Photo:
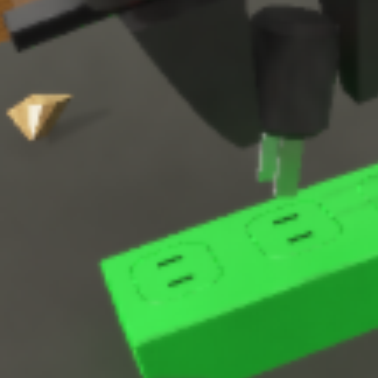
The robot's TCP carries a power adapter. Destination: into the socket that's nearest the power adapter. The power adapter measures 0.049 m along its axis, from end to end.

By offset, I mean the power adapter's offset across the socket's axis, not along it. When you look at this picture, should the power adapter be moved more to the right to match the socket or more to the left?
right

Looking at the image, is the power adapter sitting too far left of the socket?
Yes

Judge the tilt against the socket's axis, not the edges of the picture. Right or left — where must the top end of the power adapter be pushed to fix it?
It must be pushed to the left.

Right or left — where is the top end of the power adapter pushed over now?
It is pushed over to the right.

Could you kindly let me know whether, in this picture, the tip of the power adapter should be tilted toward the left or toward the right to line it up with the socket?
The tip should be tilted toward the right.

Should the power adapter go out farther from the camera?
No

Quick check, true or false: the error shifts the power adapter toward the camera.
False

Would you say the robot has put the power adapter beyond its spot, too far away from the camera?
Yes
